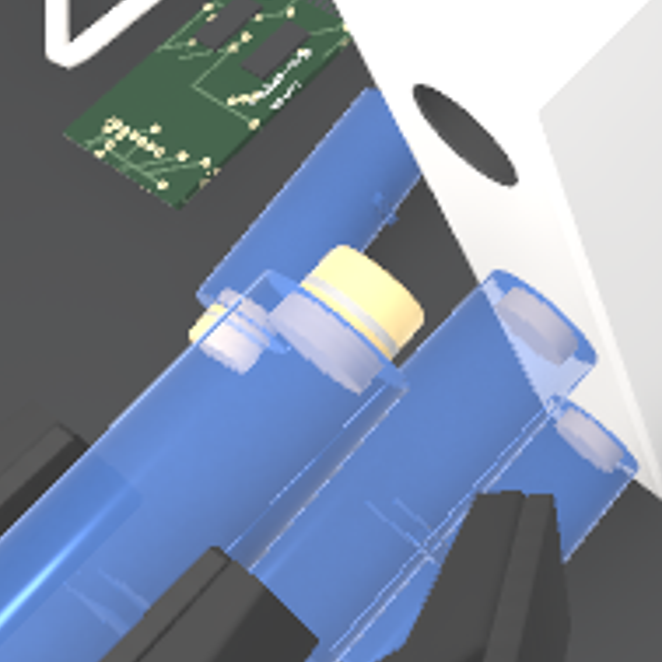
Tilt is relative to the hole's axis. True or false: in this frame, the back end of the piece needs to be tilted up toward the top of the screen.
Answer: True
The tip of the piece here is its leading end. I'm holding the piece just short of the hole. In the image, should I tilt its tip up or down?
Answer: Down
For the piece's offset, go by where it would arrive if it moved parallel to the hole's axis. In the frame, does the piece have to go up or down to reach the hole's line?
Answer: It has to go up in the frame.
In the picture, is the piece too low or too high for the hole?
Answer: It's too low in the picture.
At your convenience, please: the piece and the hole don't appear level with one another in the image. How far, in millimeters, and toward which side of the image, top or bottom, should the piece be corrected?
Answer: Toward the top, 4 mm
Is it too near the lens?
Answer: No
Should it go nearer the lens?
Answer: Yes
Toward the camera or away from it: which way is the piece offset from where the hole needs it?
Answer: Away
